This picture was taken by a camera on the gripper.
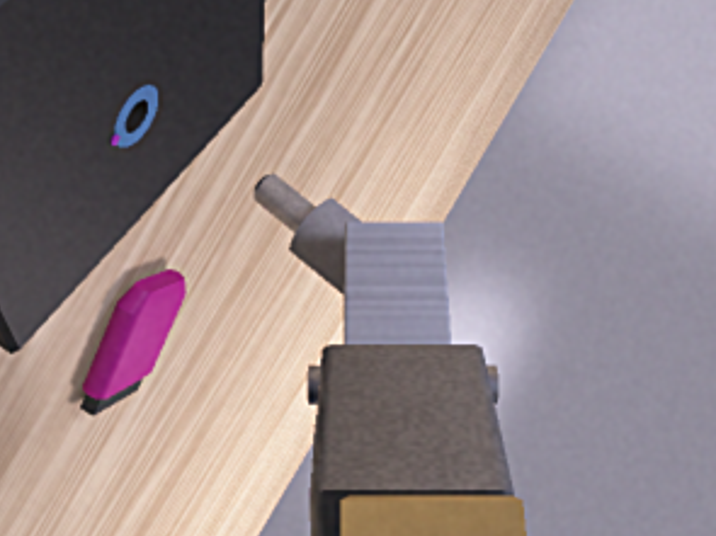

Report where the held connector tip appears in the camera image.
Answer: (261, 184)

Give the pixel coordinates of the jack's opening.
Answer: (136, 116)

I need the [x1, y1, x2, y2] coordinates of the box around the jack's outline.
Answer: [124, 99, 148, 133]

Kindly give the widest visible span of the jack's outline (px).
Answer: 37

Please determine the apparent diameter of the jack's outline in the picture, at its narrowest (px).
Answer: 17

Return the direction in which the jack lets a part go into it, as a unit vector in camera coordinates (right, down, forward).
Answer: [-0.85, -0.50, 0.16]

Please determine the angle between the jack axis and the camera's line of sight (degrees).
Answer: 63.7

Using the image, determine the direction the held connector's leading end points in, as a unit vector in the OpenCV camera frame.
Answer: [-0.76, -0.62, 0.19]

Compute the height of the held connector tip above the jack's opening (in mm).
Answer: 25.0

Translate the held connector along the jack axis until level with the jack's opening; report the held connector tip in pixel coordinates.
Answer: (136, 111)

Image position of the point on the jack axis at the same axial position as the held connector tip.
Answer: (261, 188)

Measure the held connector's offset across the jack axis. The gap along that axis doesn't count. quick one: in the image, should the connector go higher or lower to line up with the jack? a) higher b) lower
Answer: b

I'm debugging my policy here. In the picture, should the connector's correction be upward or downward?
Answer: Downward

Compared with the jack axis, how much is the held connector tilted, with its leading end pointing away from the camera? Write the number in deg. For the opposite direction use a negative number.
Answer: 2.3

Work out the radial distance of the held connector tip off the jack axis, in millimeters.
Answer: 1.2
